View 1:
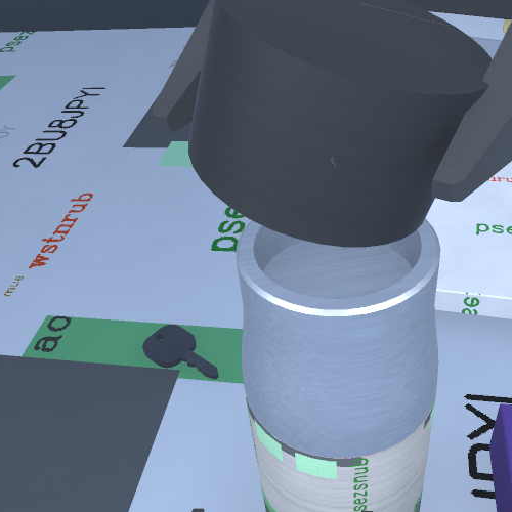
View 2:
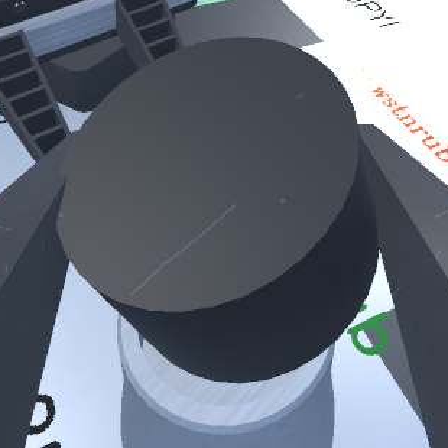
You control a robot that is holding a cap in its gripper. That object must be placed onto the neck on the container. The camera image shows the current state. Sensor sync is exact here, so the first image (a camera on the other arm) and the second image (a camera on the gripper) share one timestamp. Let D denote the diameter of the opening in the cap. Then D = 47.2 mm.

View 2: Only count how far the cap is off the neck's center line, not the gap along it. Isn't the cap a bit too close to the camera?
No

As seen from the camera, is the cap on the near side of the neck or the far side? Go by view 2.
far

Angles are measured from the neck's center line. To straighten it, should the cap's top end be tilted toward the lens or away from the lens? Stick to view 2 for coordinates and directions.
Away from the lens, 10 degrees.

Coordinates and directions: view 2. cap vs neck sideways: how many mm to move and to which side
4 mm, left

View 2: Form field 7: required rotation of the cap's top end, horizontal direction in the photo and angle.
Right, 16°

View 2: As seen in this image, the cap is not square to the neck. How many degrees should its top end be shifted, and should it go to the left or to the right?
16 degrees, to the right
